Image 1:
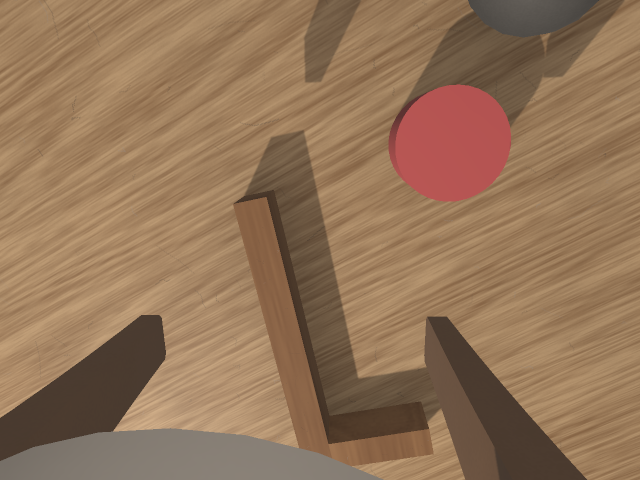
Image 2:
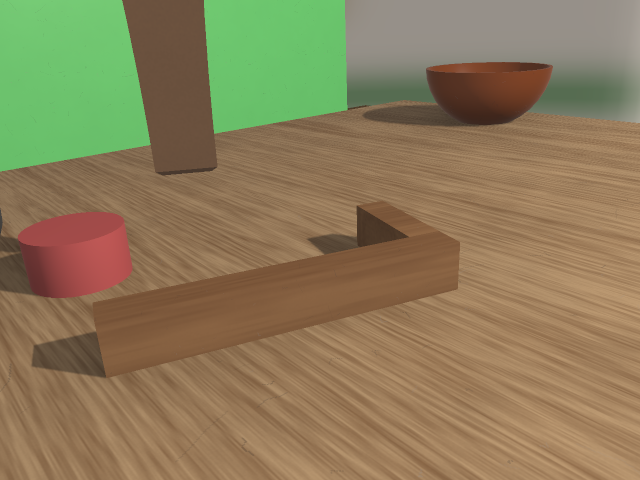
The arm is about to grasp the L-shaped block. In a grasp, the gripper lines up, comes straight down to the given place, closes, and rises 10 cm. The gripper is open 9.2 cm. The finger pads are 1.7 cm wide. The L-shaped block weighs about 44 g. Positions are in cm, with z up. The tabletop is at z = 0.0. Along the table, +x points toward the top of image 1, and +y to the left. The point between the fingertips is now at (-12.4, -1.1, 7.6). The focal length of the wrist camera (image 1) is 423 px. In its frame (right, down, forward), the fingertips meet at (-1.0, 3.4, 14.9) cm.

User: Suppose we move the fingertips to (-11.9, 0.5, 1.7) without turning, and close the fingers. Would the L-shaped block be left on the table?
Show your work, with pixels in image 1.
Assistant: Open fingertips: (179, 269) and (368, 269)
Their height above the table: 1.7 cm
Way in: clear.
The fingers overlap it by 0.6 cm from their tips.
Width at the pads: 1.8 cm
Once gripped, the pads press on it head-on.
Weight: about 44 g
Center of mass: (314, 362), 5.7 cm horizontally from the middle of where it's gripped
The pads can hold that.
Answer: No

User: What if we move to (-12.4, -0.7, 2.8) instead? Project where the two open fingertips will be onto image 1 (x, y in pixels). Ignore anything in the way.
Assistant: (195, 286) and (394, 287)

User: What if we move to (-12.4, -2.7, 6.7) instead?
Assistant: (215, 325) and (465, 327)

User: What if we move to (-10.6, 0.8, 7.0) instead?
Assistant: (113, 282) and (370, 282)

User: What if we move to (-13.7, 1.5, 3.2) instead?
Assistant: (148, 314) and (346, 315)

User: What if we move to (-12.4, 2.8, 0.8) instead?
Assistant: (142, 271) and (320, 271)

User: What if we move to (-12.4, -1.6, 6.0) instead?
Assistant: (193, 316) and (430, 317)

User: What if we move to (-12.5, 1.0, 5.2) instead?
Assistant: (138, 309) and (361, 310)

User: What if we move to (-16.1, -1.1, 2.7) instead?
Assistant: (211, 356) and (400, 358)
